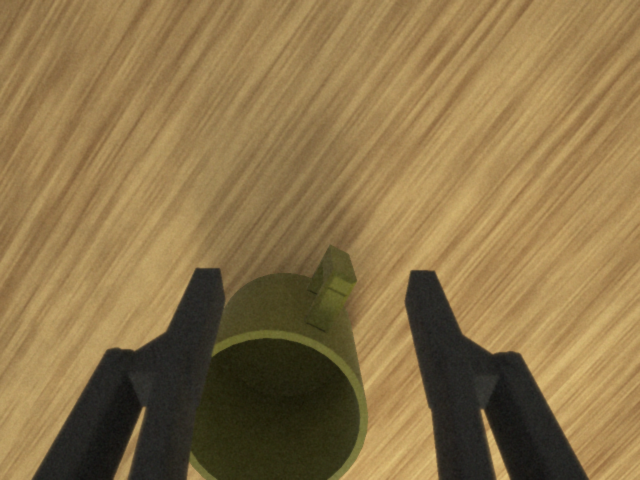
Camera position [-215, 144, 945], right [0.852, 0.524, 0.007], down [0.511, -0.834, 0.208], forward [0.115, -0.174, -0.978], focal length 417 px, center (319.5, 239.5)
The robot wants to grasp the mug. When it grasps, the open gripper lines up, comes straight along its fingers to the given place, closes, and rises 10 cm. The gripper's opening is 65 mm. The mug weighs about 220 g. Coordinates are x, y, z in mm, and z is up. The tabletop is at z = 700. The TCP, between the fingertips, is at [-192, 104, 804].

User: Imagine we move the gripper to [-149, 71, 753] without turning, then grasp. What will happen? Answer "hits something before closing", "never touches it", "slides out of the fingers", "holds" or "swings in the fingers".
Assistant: holds
